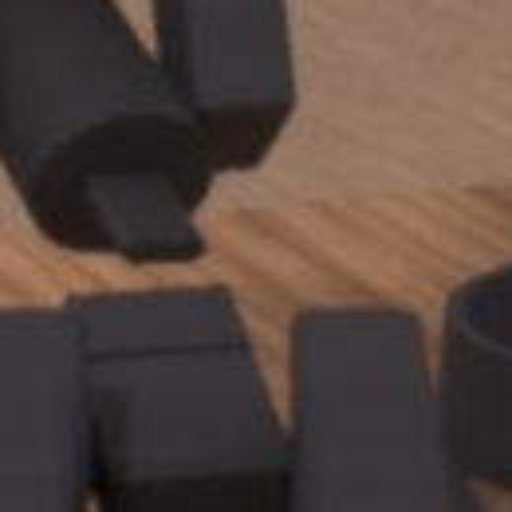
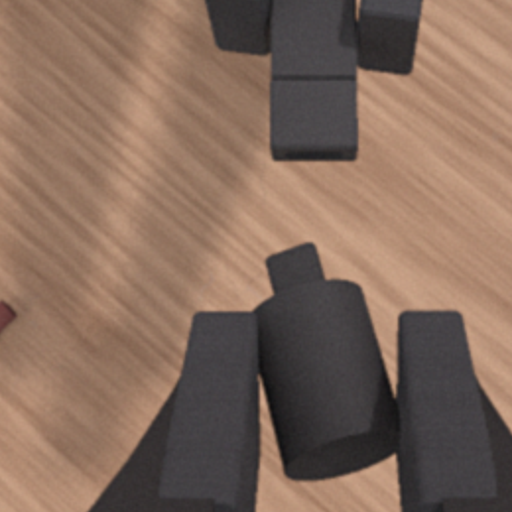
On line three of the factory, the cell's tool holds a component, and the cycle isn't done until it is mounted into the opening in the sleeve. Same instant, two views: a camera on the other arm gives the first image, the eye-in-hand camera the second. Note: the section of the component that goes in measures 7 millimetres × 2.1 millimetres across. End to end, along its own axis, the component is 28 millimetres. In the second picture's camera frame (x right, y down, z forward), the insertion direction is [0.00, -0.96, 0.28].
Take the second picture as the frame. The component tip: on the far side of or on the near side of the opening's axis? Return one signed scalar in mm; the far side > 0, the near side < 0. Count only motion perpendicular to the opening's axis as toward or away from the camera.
0.6

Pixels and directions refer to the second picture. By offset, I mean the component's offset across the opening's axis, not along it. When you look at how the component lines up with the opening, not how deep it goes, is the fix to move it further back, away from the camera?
No

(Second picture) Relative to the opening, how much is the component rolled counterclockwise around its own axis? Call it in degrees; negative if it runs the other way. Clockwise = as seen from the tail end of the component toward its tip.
12.0

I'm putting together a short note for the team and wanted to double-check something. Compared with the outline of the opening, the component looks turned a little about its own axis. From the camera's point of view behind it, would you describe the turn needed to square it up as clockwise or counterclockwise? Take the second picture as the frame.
Clockwise

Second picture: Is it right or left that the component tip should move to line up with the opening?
right

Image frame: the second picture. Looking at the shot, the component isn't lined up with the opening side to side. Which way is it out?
Left

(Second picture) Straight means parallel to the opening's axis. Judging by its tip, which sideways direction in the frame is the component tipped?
Left

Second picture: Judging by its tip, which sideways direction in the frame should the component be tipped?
Right

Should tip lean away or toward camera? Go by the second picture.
toward

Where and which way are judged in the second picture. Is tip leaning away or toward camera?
away

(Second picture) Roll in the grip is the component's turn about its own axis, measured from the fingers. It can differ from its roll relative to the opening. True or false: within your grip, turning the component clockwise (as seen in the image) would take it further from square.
False

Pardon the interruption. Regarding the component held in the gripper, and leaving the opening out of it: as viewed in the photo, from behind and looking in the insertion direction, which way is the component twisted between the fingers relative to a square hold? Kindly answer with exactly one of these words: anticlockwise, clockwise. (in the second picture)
anticlockwise

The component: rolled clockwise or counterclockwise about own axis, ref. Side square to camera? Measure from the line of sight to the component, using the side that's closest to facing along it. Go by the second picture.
counterclockwise

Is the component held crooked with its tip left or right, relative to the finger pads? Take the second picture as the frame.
left

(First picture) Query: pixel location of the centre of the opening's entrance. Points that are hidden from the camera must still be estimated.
(146, 329)

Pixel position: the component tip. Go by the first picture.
(165, 252)

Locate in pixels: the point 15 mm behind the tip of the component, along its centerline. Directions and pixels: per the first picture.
(91, 132)

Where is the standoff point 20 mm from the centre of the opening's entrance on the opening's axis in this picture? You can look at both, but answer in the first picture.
(110, 208)

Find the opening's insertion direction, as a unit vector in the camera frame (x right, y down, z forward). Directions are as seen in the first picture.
[0.15, 0.34, -0.93]

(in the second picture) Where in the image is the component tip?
(289, 252)

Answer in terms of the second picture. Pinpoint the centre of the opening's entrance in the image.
(314, 155)

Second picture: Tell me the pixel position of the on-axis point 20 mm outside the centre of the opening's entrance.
(314, 305)

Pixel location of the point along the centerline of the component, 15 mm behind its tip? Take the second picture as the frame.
(318, 355)

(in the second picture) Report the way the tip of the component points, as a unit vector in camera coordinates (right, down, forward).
[-0.25, -0.82, 0.51]

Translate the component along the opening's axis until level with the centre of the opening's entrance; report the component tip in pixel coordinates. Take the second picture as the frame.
(290, 156)

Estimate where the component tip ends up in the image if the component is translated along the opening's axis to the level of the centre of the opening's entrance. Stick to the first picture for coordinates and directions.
(192, 333)

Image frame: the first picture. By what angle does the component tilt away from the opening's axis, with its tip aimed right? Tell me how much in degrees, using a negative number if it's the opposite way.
9.8
